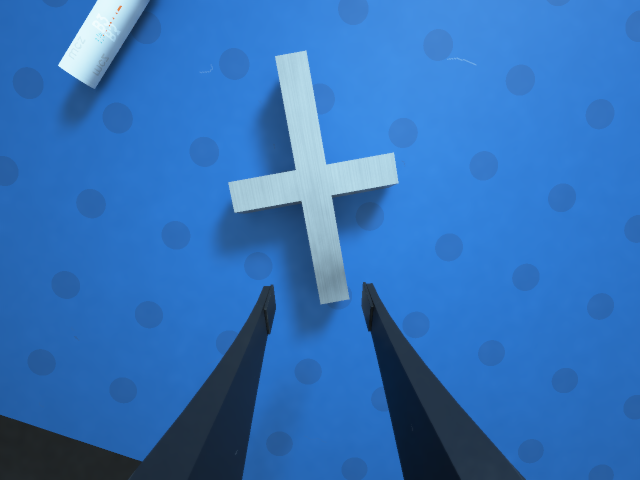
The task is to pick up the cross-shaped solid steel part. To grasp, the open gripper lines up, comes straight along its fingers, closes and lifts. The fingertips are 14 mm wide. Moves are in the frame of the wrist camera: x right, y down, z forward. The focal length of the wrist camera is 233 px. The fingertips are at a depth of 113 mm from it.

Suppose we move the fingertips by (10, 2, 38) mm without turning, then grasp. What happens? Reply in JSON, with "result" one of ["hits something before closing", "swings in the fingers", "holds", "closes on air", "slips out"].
{"result": "swings in the fingers"}
